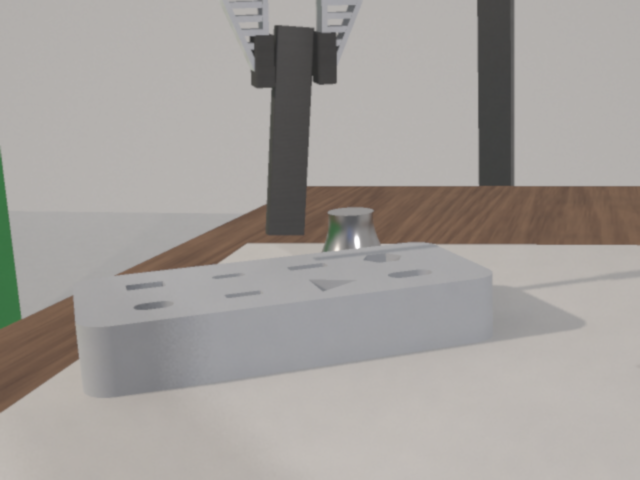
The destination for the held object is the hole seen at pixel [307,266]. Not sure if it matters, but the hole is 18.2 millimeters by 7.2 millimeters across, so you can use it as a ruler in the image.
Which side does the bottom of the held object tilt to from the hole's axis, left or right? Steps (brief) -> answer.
Bottom at (284, 234)
50 mm back along its center line: (289, 126)
If it were straight, that would be at (278, 126)
The difference has a component of 10.9 px right
At about 2.2 px/mm, that's 10.9 / 2.2 = 5.0 mm
Its top leans asin(5.0 / 50) = 6° that way, so its bottom points left
=> Left

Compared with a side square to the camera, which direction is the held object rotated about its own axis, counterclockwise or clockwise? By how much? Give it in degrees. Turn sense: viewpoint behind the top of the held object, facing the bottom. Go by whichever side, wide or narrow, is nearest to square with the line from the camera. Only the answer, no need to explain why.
Counterclockwise, 15 degrees

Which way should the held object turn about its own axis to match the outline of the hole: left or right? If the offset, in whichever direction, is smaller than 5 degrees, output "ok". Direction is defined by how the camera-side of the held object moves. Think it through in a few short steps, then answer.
Across its bottom, its midline runs from (266, 234) to (303, 234)
Matched to the hole, that would run from (266, 234) to (303, 234)
So it's rolled about 0°
=> ok

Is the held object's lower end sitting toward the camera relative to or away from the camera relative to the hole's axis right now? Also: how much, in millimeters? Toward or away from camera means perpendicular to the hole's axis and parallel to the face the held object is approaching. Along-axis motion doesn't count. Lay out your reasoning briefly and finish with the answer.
Bottom at (284, 234), hole at (307, 266)
Gap along the axis ≈ 13.6 mm
Pushed straight in, it lands at (286, 262)
Its miss has a component of 5.4 px away from the camera
Scale that way ≈ 0.51 px/mm
Offset = 5.4 / 0.51 = 10.6 mm
=> Away, 10.6 mm

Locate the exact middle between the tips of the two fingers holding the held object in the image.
(294, 84)

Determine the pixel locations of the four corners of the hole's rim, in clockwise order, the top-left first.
(286, 267), (324, 262), (328, 266), (290, 270)

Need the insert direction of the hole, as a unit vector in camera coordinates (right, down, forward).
[0.05, 0.98, 0.20]

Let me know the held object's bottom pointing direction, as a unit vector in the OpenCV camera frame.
[-0.05, 0.98, 0.17]

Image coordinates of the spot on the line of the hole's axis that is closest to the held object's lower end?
(306, 237)
